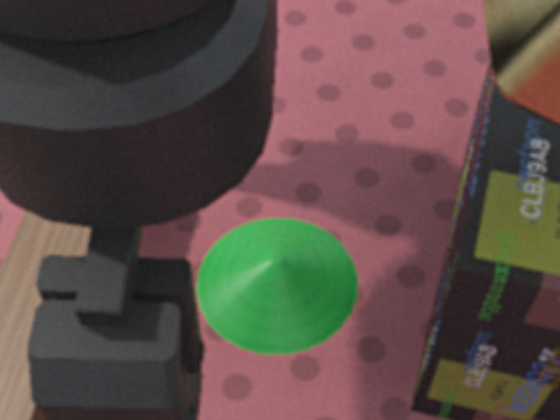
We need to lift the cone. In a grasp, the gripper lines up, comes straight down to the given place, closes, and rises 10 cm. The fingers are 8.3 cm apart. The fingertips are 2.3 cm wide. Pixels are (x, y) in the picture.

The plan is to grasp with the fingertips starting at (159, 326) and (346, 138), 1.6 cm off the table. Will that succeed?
No.
